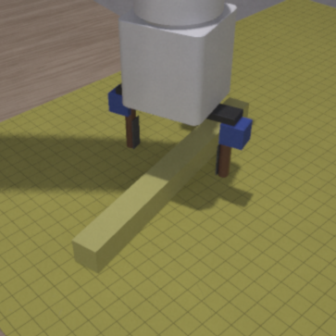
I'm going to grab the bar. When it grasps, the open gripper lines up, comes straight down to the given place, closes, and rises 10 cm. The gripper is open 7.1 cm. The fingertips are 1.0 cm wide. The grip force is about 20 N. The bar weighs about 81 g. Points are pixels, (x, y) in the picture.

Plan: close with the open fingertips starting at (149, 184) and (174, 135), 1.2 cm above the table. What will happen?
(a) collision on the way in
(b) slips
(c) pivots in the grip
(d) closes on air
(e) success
a
